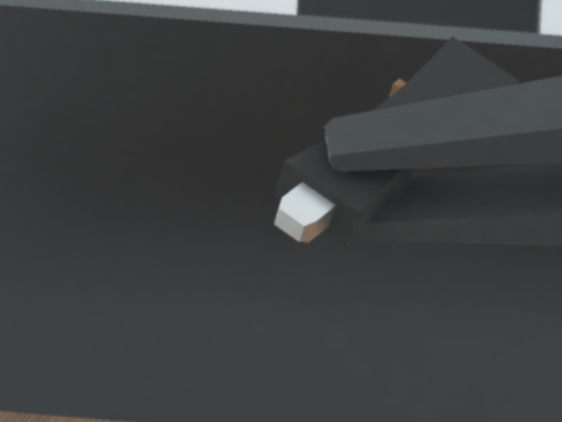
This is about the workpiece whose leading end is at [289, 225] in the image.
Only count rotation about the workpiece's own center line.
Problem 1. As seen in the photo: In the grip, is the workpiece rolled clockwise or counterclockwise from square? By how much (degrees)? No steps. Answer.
20° clockwise
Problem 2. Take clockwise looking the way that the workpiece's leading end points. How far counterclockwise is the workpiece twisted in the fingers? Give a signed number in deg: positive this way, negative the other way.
20
